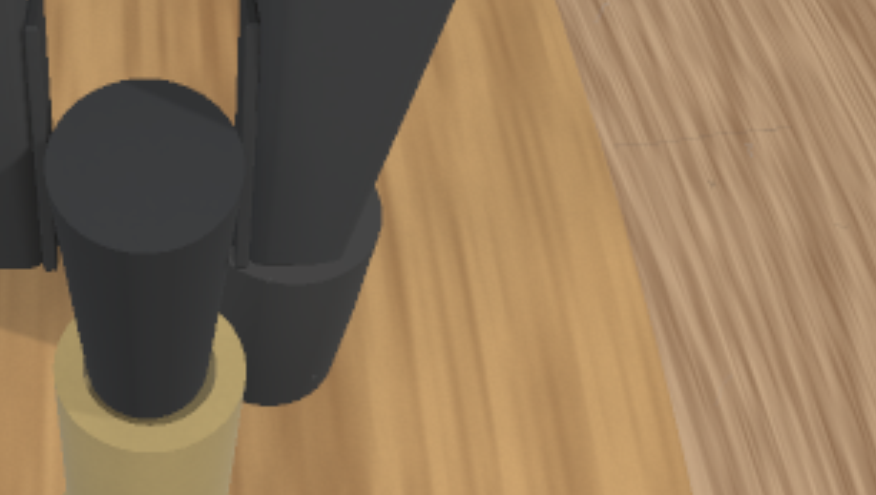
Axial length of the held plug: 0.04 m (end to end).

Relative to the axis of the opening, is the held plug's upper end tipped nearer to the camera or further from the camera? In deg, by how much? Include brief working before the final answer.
If it were straight, the held plug would be seen about 31° from end-on
It's seen about 19° from end-on
Its upper end leans 31 - 19 = 12° nearer to the camera, so its tip points further from the camera
Answer: 12° nearer
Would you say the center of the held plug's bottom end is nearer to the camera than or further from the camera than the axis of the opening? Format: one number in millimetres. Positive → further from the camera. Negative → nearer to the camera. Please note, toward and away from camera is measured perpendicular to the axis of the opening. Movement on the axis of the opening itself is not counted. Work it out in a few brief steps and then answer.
Tip at (147, 360), opening at (149, 366)
Gap along the axis ≈ 3.1 mm
Pushed straight in, it lands at (147, 377)
Its miss has a component of 10.9 px nearer to the camera
Scale that way ≈ 8.83 px/mm
Offset = 10.9 / 8.83 = 1.2 mm
Answer: -1.2
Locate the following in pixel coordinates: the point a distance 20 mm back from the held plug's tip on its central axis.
(146, 278)
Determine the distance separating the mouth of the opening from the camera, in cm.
12.4 cm
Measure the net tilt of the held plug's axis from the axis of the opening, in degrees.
12
